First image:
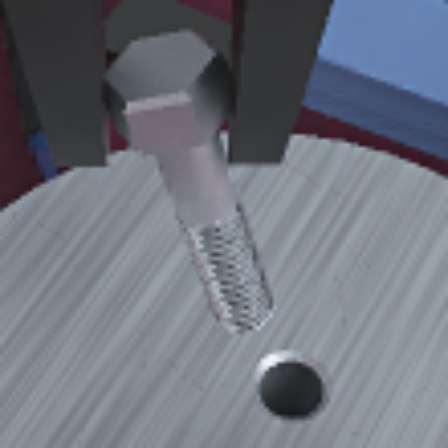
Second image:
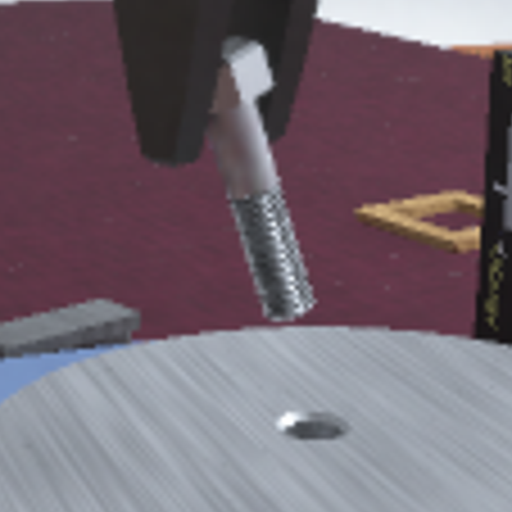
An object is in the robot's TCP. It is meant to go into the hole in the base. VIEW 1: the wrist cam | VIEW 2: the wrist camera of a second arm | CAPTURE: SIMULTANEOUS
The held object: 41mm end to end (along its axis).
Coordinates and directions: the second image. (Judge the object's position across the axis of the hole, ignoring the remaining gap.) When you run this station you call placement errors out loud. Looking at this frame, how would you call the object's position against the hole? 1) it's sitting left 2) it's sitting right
1
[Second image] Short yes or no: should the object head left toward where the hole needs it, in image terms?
No
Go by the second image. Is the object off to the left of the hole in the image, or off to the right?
It's off to the left.
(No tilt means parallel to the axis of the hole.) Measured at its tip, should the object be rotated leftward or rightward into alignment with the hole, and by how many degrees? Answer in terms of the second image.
Leftward, 17.3°
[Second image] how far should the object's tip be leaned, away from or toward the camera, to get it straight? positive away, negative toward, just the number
-6.9°
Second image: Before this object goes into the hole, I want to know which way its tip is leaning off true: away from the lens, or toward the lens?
Away from the lens
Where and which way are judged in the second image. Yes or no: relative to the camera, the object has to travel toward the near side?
No
